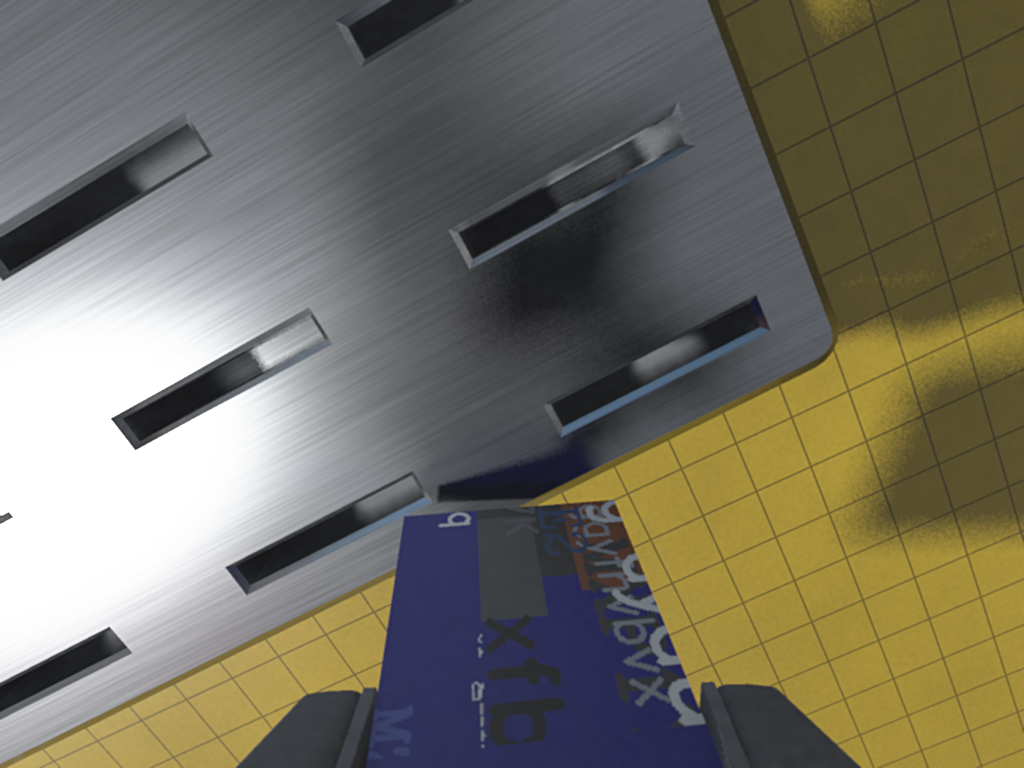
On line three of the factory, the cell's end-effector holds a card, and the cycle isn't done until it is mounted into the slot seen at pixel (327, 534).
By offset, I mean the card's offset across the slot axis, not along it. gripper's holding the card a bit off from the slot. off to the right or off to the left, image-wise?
to the right

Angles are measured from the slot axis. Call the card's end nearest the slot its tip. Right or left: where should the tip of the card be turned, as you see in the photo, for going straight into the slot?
right

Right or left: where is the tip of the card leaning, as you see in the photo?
left

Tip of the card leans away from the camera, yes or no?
No

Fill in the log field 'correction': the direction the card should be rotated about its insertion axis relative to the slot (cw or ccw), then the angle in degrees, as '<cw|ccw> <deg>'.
ccw 26

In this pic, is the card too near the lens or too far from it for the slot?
Too near

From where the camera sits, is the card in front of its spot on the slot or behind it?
in front

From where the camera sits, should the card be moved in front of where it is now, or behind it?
behind
